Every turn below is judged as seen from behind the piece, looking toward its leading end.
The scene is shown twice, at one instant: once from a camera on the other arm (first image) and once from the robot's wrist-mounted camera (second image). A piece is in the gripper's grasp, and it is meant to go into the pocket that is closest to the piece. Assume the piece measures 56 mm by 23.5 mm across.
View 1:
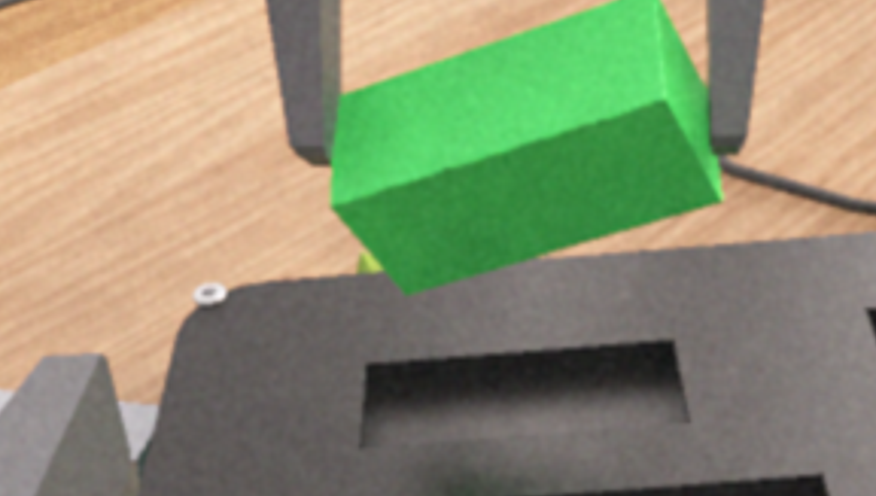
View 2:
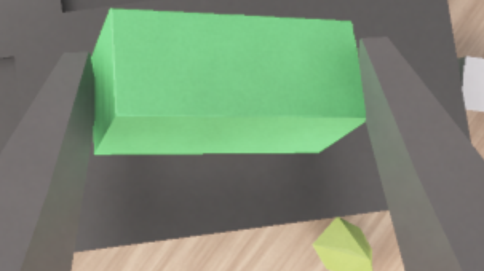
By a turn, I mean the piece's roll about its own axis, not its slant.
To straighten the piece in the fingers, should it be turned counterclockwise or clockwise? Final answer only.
clockwise
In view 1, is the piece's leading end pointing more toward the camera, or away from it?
away
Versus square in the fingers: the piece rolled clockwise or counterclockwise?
counterclockwise
